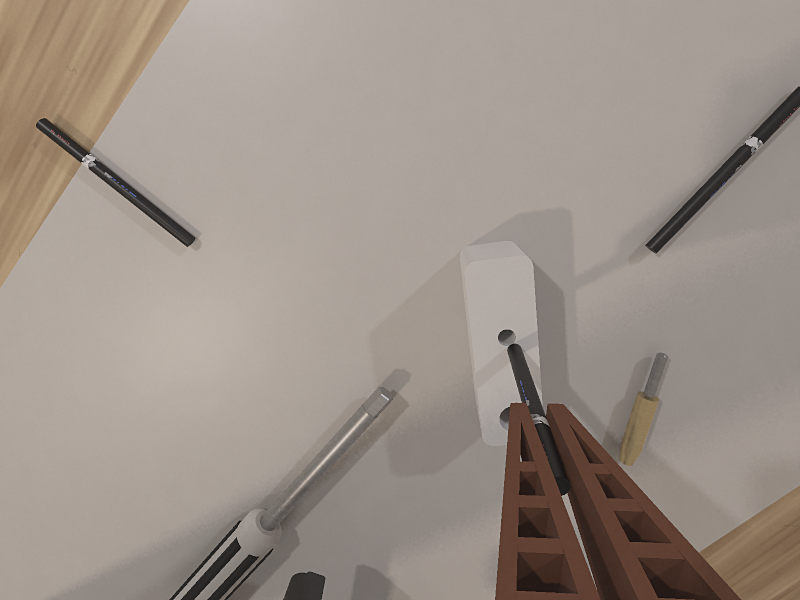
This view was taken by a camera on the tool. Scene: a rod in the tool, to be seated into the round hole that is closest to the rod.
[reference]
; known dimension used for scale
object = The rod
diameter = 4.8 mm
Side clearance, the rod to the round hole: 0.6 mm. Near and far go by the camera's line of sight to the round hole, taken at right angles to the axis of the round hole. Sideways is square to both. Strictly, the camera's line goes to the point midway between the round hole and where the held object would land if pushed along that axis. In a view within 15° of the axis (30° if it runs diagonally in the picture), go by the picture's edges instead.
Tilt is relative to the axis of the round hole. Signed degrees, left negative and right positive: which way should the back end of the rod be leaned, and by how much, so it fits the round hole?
+2°
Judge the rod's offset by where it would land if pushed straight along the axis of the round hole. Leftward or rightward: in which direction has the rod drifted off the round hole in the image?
Rightward
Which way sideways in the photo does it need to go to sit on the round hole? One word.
left
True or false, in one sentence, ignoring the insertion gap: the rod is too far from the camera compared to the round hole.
True, it is too far from the camera.
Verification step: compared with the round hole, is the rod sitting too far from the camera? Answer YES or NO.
YES
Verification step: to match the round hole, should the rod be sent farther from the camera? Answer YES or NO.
NO
